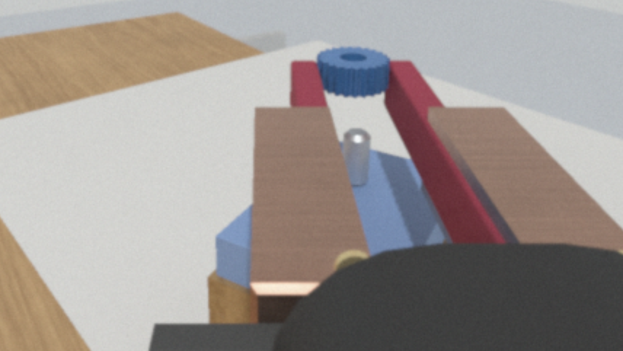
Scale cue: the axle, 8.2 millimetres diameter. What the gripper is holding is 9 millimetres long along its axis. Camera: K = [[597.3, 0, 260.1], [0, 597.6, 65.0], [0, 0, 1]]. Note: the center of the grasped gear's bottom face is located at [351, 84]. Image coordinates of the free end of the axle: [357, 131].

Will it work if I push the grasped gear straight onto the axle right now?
No. Move the grasped gear 2.5 mm right and 14.8 mm toward the camera. Then guide it straight on.
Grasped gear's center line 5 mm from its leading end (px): [352, 69]
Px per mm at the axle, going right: 3.4
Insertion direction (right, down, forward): [0.00, 0.94, 0.33]
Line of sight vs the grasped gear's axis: 69.2°
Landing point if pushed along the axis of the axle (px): [350, 111]
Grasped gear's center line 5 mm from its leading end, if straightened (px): [352, 69]
